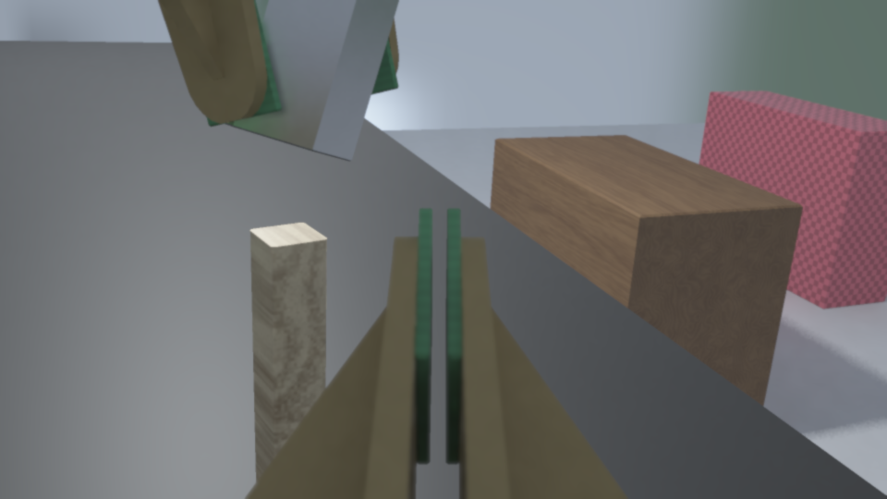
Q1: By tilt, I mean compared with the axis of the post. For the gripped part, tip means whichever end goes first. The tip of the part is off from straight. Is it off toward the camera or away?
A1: toward

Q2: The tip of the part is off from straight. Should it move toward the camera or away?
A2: away

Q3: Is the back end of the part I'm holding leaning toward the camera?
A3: No.

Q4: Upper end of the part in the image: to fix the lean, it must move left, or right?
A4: left

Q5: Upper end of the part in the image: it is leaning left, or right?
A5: right

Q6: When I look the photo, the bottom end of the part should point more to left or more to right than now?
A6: right

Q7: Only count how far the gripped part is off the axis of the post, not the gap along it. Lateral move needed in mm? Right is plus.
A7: 1.8 mm
